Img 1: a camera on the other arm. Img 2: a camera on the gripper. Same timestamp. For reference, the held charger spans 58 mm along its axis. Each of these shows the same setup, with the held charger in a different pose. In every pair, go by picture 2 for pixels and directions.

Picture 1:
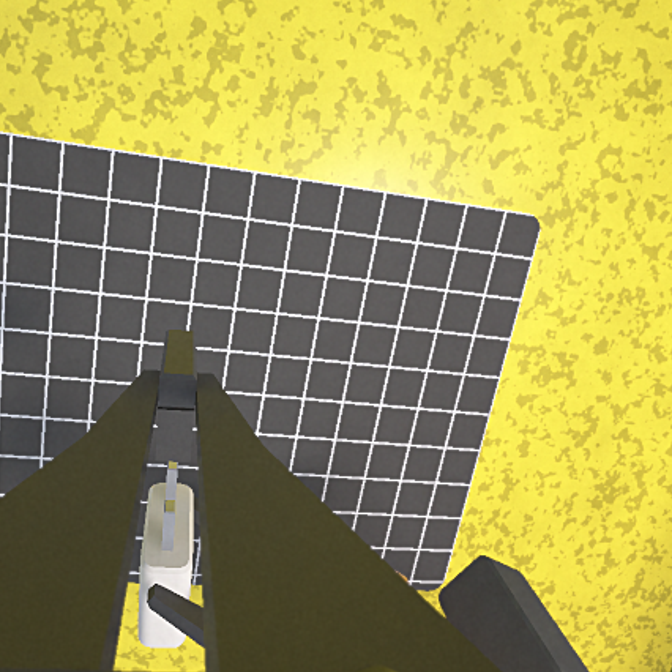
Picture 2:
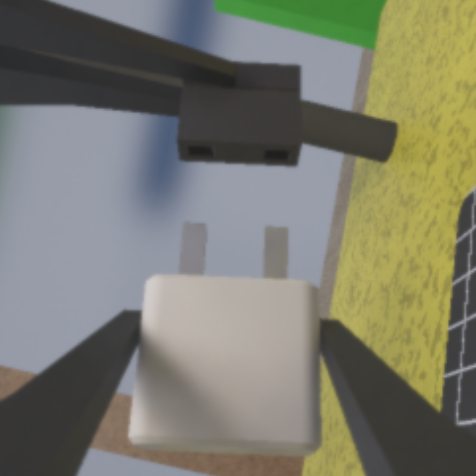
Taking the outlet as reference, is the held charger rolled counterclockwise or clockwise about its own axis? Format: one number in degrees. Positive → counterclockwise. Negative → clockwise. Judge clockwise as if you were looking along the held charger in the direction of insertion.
0
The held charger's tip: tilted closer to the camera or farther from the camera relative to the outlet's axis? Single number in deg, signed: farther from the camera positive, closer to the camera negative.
0
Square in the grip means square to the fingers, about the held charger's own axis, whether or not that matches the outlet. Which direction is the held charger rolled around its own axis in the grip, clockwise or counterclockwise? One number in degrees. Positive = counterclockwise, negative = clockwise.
0
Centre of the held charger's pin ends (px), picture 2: (235, 227)
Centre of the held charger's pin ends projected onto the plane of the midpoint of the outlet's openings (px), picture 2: (238, 153)

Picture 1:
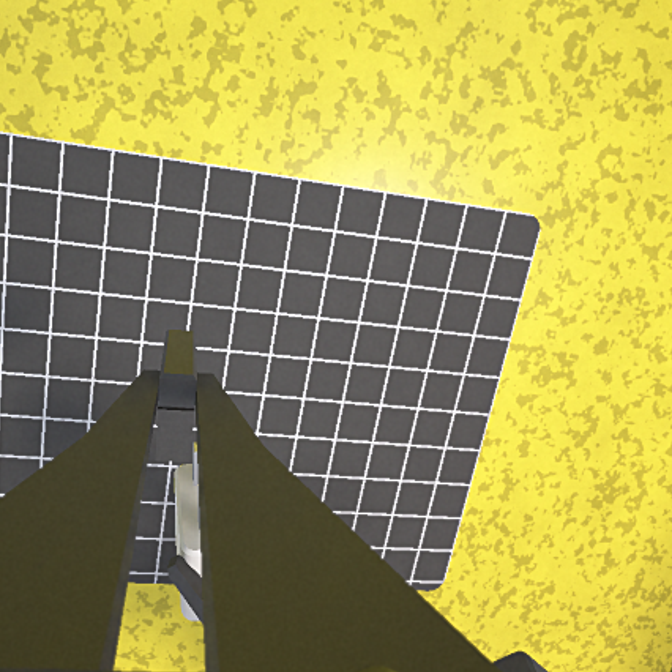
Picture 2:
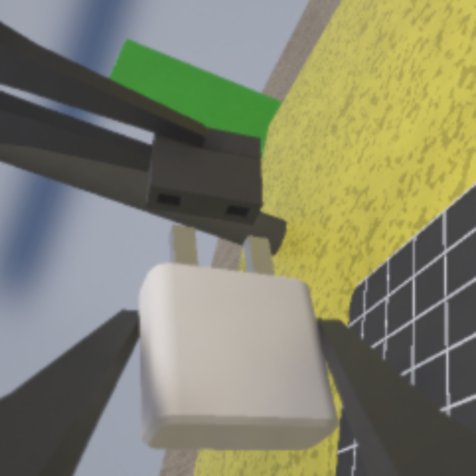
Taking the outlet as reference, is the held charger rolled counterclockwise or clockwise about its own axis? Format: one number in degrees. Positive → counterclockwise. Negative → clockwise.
-6
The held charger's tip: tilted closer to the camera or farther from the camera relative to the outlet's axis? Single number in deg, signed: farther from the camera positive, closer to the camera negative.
2
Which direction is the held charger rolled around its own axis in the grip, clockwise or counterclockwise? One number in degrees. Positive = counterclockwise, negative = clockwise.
-19
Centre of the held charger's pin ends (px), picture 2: (219, 234)
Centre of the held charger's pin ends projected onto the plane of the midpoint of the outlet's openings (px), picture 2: (220, 185)

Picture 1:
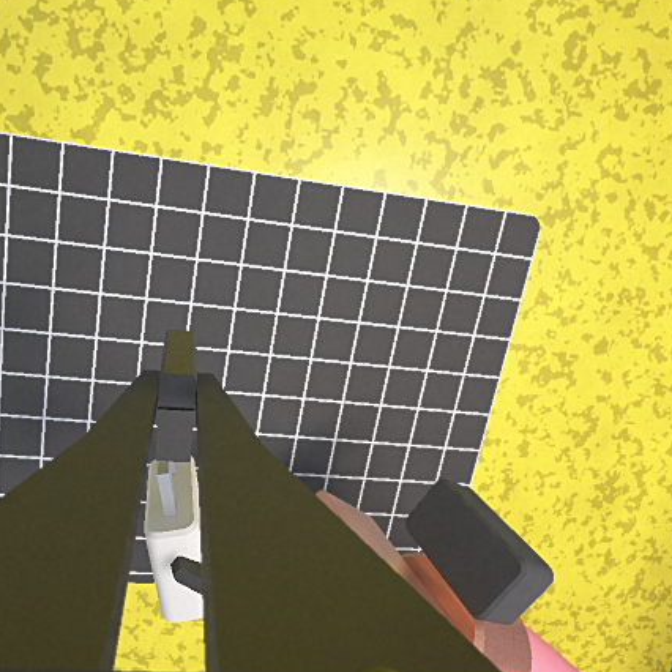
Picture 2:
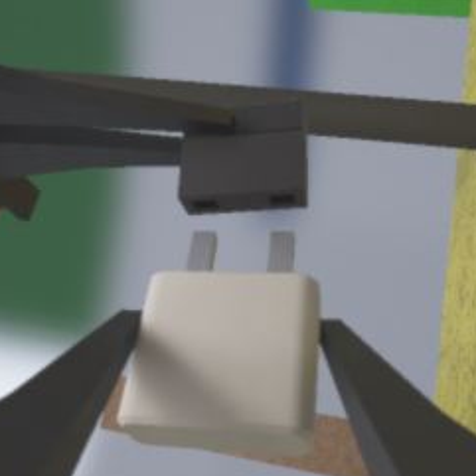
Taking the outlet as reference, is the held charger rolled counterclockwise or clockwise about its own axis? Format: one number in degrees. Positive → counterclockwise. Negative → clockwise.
-3
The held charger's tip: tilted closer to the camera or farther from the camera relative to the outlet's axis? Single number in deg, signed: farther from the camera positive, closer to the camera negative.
11
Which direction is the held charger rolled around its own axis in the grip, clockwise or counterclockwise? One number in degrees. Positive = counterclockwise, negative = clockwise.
11
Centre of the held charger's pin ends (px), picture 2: (244, 234)
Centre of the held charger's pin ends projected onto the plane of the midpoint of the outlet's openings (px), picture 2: (245, 208)

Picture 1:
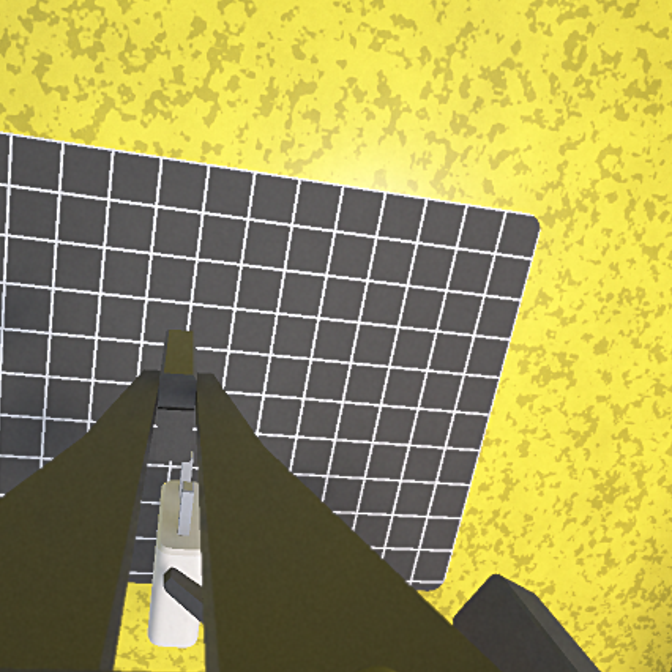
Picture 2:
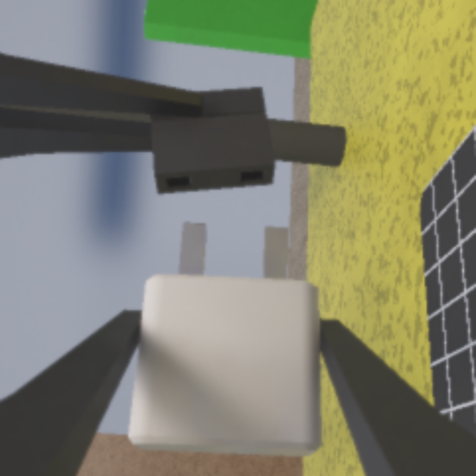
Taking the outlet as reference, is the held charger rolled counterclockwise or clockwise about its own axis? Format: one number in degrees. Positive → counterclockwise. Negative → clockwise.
0
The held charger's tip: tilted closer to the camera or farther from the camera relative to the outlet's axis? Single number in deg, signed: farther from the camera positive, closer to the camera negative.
-1
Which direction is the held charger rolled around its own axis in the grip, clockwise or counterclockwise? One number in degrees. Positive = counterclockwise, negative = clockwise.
0
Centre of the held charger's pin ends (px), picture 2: (235, 227)
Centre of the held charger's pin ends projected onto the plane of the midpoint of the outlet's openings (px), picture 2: (227, 167)

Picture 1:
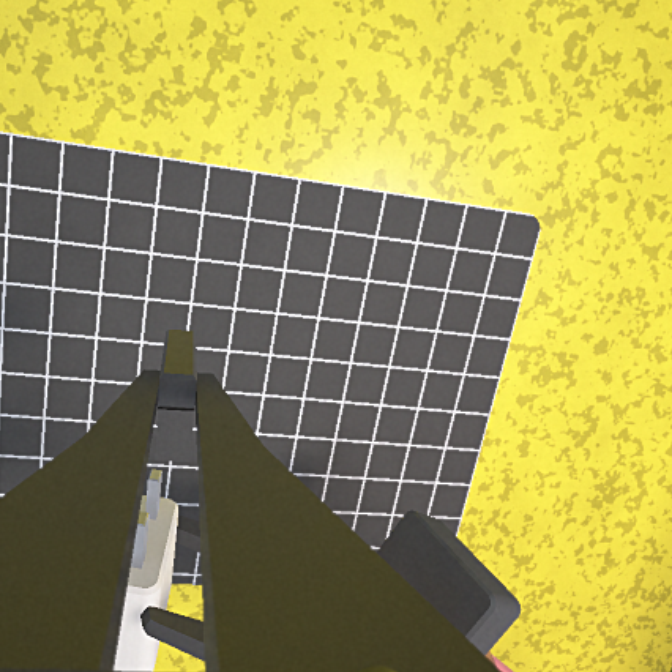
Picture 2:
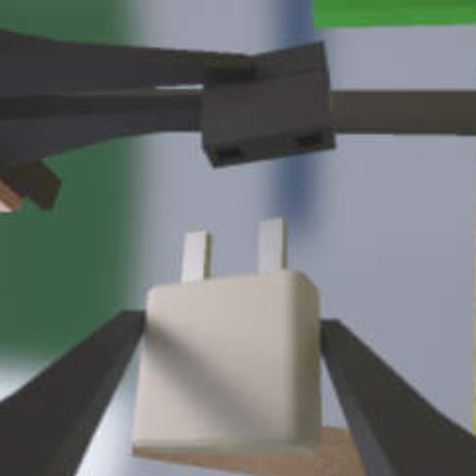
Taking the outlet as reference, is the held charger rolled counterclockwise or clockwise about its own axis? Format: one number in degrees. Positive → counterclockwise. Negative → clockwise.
8
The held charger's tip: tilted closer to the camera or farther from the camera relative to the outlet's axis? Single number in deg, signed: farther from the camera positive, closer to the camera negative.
-2
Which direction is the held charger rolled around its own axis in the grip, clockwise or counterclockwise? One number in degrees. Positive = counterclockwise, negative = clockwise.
24
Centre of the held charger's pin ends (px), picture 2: (235, 227)
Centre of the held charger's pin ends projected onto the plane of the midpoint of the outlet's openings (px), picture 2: (235, 169)
